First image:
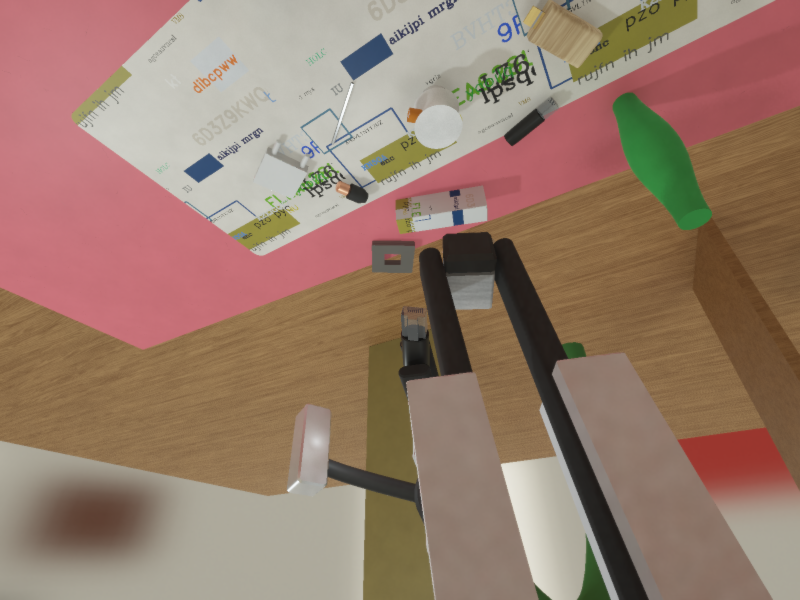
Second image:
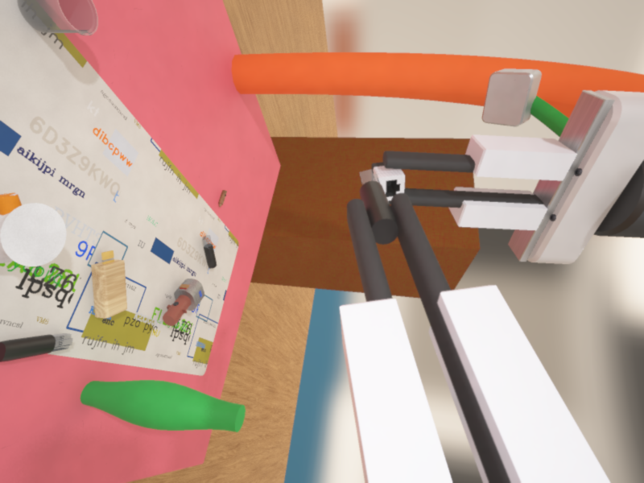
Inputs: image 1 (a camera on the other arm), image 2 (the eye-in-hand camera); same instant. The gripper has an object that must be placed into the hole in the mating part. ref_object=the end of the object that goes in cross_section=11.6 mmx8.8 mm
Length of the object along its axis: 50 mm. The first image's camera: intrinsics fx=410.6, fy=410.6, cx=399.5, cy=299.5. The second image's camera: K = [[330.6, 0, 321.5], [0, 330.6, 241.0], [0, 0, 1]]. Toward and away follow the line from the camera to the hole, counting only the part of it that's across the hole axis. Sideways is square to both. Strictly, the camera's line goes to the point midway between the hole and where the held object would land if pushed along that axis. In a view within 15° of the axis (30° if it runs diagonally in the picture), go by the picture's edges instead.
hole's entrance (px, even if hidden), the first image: x=466, y=294
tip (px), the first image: x=413, y=311
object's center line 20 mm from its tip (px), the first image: x=415, y=339
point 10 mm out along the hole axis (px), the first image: x=465, y=313
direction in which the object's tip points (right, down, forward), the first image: [-0.06, -0.74, -0.67]
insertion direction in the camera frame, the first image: [-0.07, -0.76, -0.65]
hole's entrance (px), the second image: x=391, y=188
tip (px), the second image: x=367, y=180
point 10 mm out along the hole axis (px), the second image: x=395, y=196
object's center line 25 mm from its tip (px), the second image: x=374, y=202
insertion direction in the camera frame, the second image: [-0.08, -0.60, 0.80]
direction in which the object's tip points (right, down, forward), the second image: [-0.04, -0.59, 0.81]
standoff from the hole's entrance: 26.6 mm
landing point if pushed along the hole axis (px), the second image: x=359, y=160
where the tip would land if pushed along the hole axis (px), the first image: x=410, y=266
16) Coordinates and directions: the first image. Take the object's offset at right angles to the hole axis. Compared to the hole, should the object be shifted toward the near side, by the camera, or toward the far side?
Toward the near side, 20.0 mm.
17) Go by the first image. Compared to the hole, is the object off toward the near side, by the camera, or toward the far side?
Toward the far side, 20.0 mm.
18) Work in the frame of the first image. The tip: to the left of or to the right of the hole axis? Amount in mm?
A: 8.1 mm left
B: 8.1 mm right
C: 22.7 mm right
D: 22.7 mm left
D
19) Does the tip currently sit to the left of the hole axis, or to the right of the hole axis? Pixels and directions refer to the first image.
left
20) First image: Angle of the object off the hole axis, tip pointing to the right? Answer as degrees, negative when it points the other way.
+1.0
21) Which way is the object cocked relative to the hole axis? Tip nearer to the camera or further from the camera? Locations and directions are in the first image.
nearer
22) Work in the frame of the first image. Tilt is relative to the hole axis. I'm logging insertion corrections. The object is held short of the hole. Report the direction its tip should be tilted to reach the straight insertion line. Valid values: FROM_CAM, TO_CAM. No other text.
FROM_CAM
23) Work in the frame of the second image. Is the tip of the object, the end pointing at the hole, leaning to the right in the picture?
Yes
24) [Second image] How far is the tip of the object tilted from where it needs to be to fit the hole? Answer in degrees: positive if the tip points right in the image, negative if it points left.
+1.5°
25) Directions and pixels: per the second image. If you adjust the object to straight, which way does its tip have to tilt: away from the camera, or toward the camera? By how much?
Toward the camera, 1.6 degrees
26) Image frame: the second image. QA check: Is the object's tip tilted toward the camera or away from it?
The tip is tilted 1.6° away from the camera.
